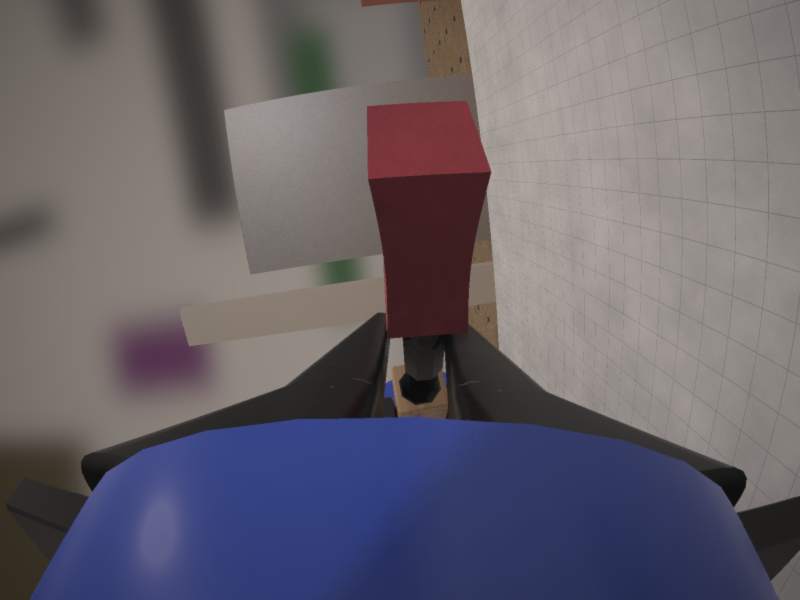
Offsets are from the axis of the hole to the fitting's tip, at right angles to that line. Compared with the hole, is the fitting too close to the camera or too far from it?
Too far

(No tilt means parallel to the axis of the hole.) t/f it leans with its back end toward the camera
false

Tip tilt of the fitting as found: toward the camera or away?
As found, the tip is tilted 5° toward the camera.

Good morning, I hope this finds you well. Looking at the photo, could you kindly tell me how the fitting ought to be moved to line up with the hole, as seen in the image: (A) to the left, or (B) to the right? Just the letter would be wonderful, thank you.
A

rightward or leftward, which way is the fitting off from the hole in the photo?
rightward

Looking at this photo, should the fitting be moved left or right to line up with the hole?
It should be moved left.
